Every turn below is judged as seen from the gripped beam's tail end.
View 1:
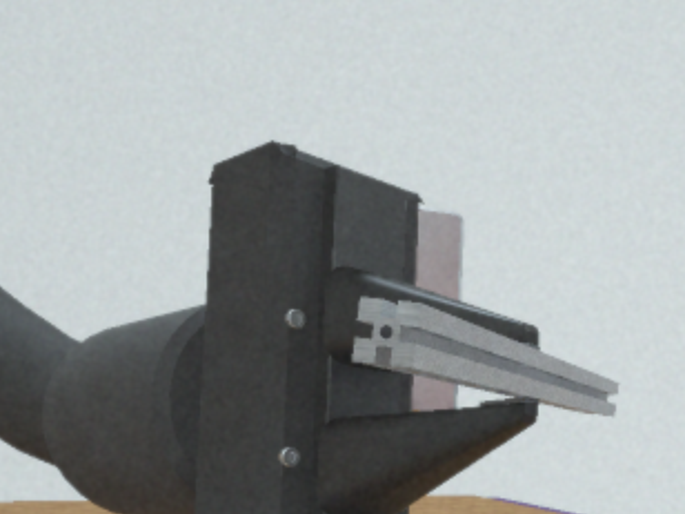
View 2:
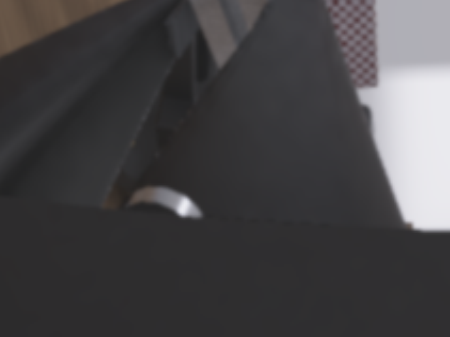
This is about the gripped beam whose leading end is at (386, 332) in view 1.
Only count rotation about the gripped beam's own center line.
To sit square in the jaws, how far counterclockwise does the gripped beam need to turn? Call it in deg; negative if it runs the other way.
-7

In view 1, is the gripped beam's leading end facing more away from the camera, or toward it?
toward

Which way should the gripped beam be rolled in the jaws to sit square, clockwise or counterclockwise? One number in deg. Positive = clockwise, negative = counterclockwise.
7
